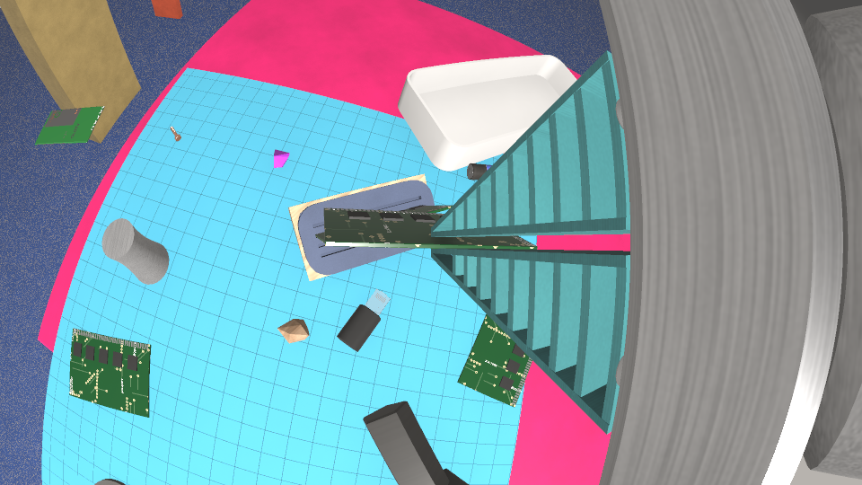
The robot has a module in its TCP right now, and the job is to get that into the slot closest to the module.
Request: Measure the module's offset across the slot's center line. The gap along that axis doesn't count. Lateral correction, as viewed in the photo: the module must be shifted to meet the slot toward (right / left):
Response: Right
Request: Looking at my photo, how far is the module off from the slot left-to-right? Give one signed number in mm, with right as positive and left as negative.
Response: -1.6 mm
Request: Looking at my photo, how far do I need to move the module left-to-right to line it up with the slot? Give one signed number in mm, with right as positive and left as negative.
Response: +1.6 mm
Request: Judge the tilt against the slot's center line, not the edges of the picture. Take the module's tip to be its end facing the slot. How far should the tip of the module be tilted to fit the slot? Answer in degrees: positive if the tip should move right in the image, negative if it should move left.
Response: -7°
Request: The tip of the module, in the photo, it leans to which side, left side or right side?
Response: right
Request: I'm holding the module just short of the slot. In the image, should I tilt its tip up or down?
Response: Down
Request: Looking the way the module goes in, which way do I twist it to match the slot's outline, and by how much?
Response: Counterclockwise, 16°
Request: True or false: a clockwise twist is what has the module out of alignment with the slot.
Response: True
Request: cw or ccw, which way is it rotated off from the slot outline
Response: cw
